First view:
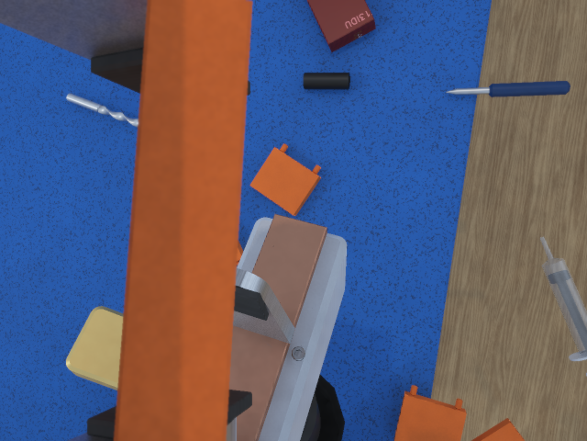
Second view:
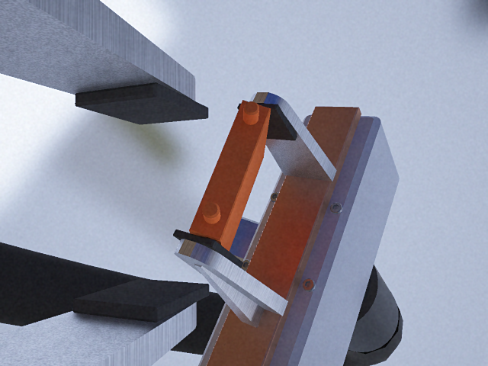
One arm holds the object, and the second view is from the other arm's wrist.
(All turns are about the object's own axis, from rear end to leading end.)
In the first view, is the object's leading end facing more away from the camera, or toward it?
Away

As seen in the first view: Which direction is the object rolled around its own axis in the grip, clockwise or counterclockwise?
Clockwise

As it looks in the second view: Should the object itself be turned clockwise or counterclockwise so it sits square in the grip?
Clockwise
